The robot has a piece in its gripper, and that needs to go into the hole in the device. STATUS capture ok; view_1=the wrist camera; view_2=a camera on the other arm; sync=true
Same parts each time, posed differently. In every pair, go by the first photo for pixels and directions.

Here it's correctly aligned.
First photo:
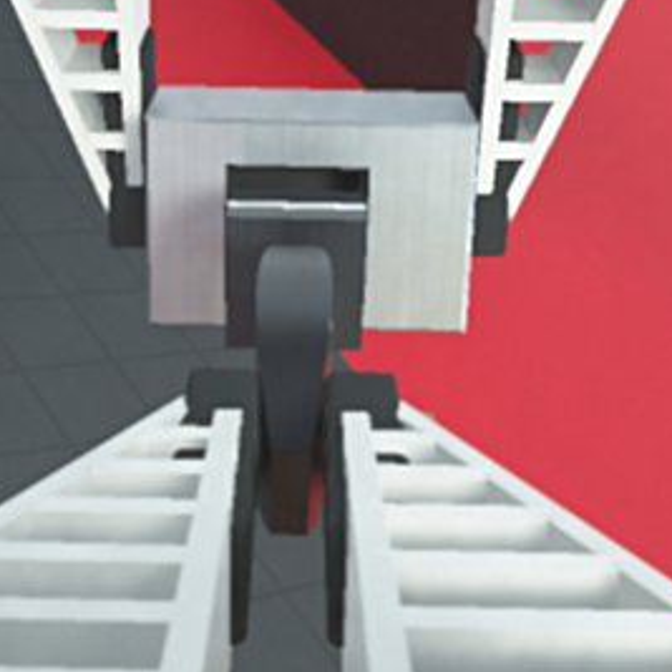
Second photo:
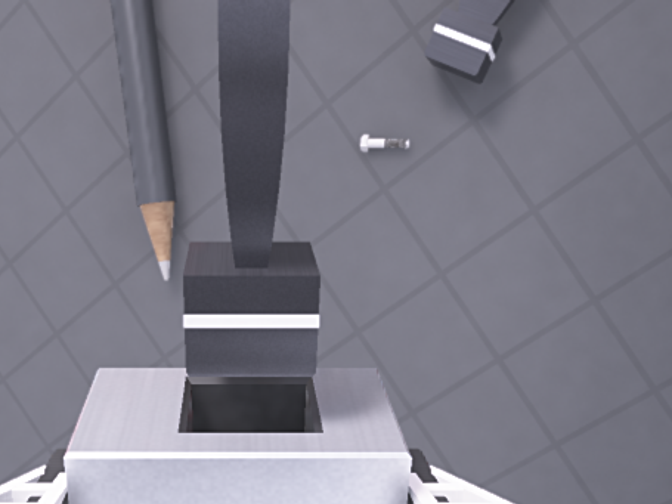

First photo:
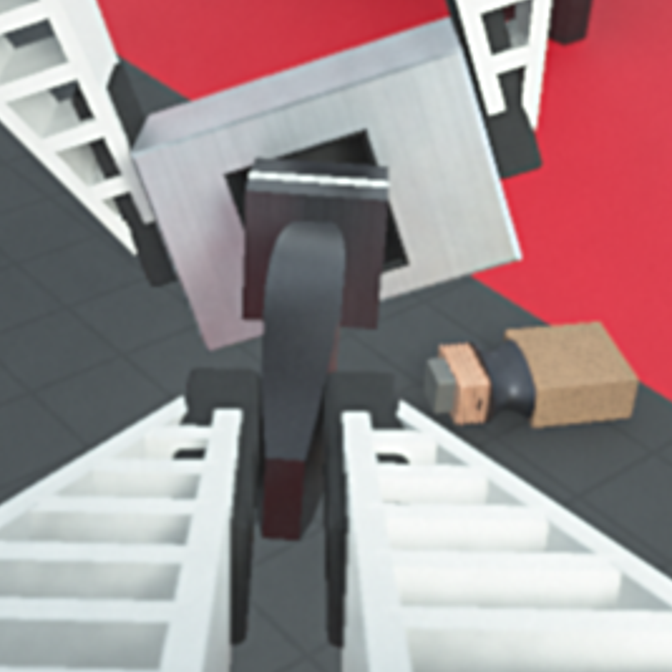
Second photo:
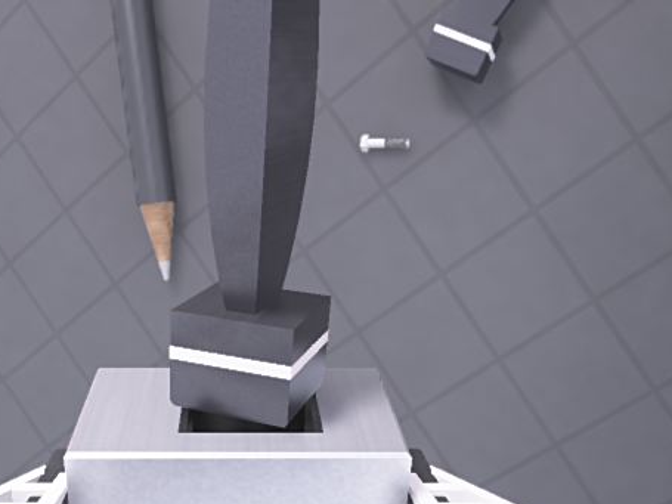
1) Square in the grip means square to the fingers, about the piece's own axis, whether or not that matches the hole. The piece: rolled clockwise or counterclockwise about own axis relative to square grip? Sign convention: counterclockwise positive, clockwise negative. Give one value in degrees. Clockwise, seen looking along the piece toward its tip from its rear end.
-1.8
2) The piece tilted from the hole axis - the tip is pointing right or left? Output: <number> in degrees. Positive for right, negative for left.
1.5
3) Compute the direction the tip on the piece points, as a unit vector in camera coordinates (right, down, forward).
[0.05, -0.44, 0.90]
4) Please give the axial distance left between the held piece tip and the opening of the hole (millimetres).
1.2 mm

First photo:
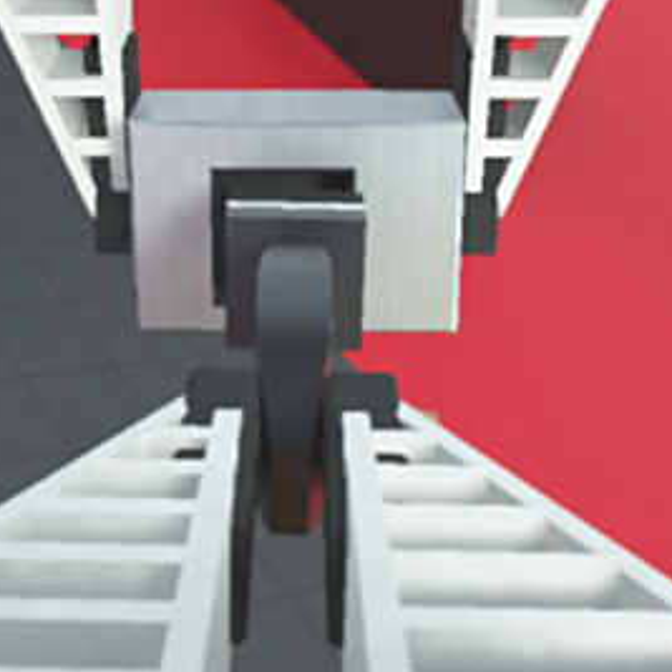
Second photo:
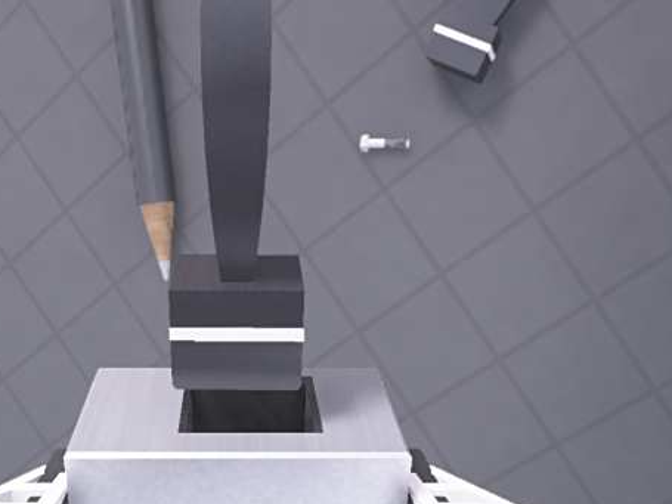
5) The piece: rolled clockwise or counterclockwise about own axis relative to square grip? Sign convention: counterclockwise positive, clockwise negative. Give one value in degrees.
0.0
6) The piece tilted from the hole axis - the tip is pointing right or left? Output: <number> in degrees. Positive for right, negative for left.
0.0
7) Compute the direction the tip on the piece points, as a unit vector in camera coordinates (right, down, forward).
[0.00, -0.37, 0.93]
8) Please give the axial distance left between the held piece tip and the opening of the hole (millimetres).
5.9 mm

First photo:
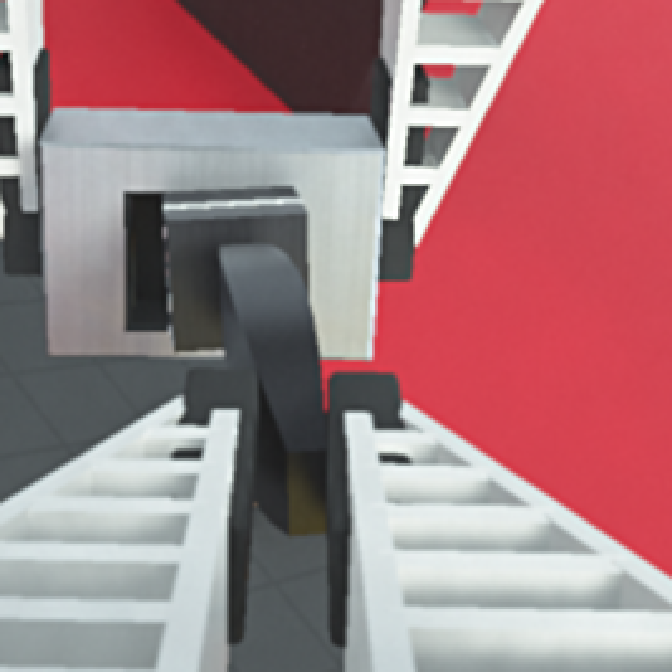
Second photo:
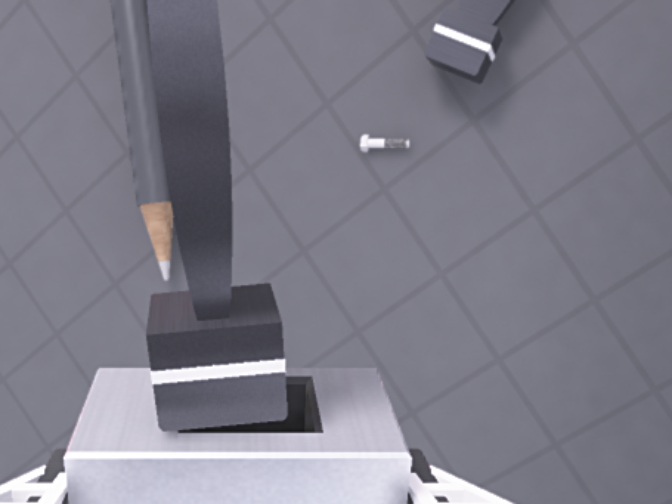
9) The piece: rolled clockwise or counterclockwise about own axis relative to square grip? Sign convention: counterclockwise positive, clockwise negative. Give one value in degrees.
2.1
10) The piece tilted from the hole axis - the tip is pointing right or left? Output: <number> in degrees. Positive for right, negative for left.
-4.6
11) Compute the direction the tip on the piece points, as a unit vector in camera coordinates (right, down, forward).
[-0.14, -0.38, 0.92]
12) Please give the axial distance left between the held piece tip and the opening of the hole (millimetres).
1.6 mm

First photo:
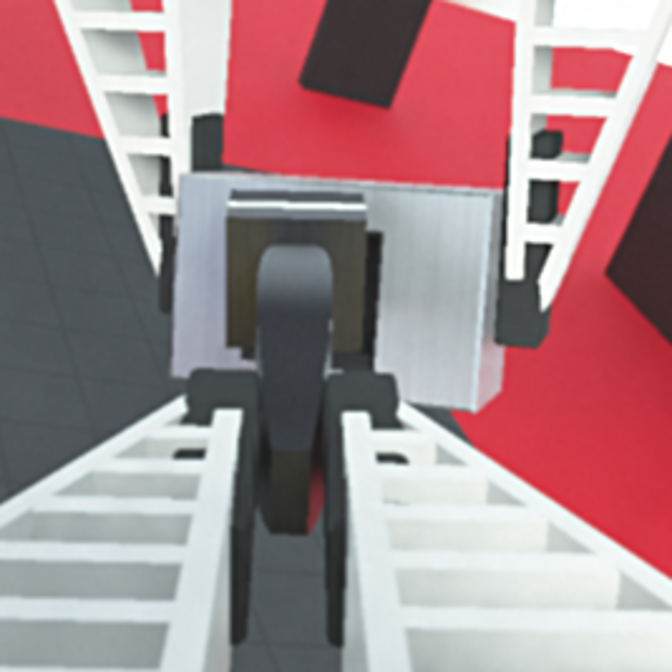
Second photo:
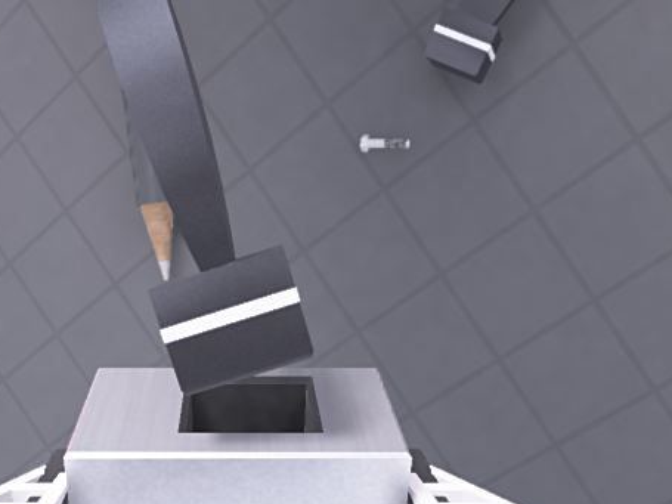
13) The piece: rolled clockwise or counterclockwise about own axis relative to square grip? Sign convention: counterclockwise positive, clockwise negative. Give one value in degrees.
0.0
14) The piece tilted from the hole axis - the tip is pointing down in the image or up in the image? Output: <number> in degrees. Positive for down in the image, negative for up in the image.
-17.7
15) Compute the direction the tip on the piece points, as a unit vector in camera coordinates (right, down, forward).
[0.00, -0.37, 0.93]
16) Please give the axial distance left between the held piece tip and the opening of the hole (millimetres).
8.9 mm

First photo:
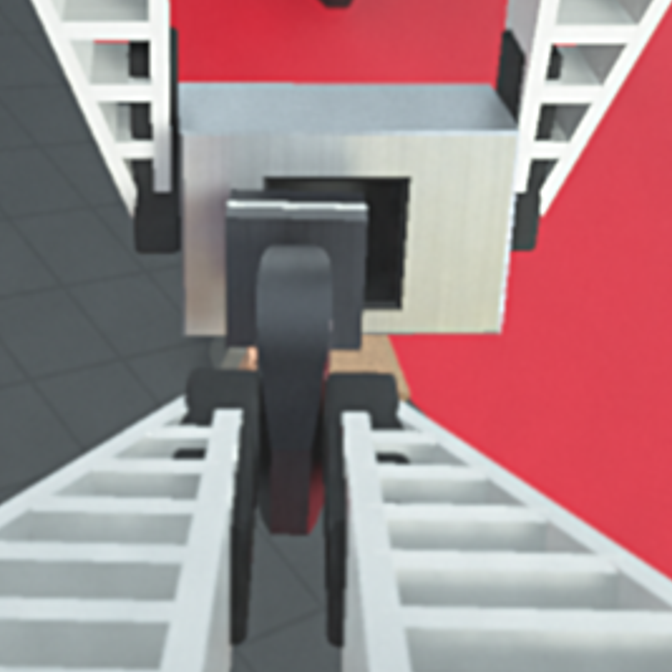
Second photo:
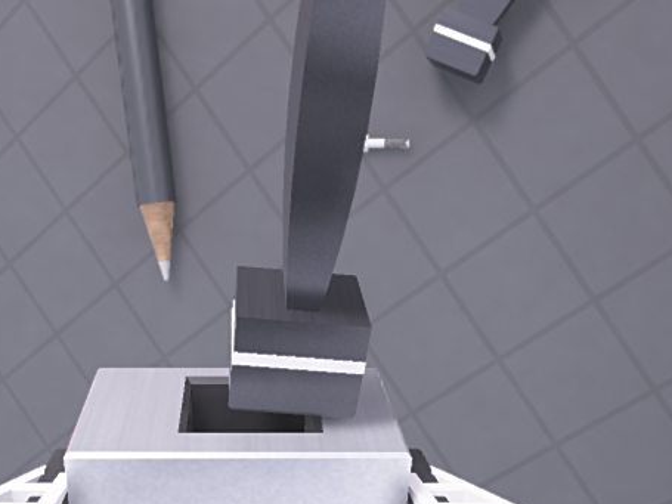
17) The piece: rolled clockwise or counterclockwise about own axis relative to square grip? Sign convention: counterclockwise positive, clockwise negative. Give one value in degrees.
0.0
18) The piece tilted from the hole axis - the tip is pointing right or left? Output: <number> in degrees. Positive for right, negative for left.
3.4
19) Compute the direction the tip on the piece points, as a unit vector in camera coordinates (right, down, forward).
[0.00, -0.37, 0.93]
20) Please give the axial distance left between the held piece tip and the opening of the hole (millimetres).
3.2 mm
